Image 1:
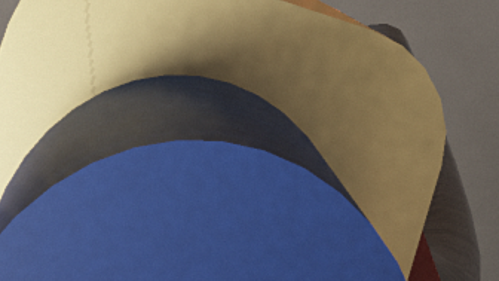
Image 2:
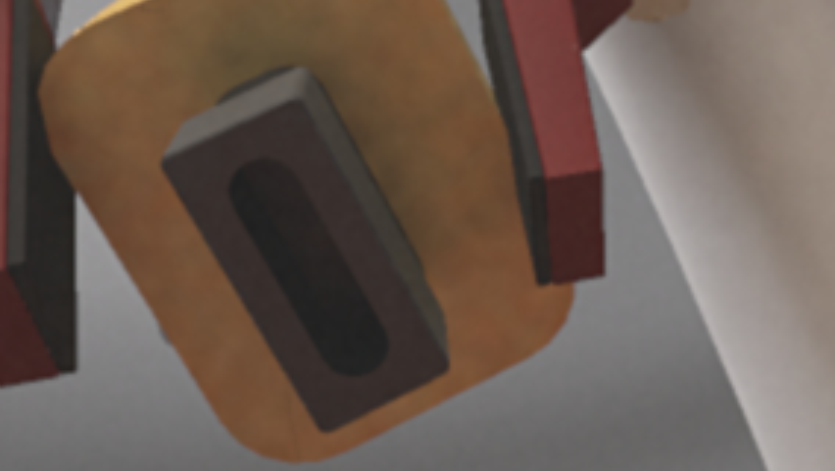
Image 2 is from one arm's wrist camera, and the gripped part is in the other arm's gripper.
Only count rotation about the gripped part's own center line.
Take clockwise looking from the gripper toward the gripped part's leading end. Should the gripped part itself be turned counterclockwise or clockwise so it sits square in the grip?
Counterclockwise
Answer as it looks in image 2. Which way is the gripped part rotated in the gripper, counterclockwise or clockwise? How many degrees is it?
18° counterclockwise
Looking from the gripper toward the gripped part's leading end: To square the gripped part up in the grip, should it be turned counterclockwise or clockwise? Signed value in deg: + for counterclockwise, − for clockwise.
18
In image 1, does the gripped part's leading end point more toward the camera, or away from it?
Away
